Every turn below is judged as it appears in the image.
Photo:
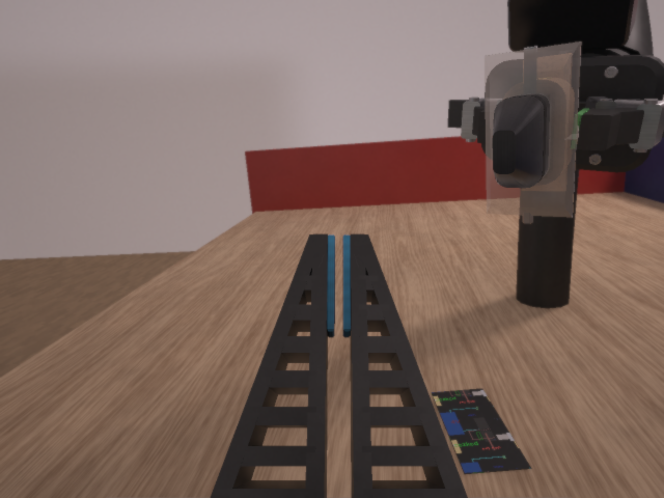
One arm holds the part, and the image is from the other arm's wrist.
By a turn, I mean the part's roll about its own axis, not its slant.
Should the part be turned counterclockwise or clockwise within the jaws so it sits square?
clockwise
